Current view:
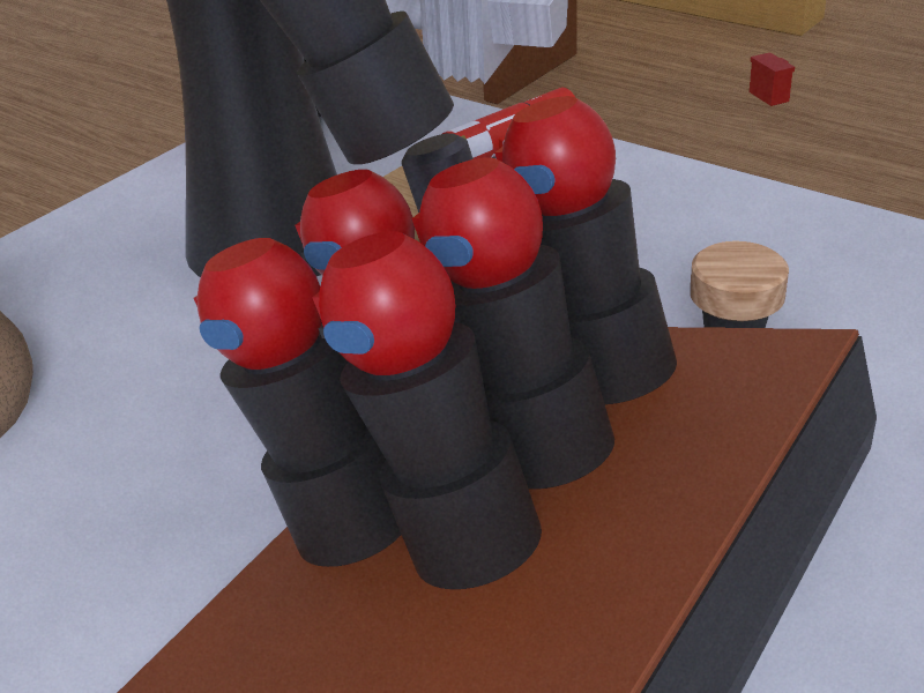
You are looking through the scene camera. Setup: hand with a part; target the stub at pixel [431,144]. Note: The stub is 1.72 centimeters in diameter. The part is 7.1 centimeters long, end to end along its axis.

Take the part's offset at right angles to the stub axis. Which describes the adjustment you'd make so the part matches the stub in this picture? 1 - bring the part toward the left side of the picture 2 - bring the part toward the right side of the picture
2

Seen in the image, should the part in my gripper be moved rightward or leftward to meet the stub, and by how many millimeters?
Rightward, 6.1 mm

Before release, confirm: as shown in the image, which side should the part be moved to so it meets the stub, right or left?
Right

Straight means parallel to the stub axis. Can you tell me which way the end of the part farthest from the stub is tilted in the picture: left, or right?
Left

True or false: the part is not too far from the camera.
True

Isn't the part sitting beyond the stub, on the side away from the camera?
No

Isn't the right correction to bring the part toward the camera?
No
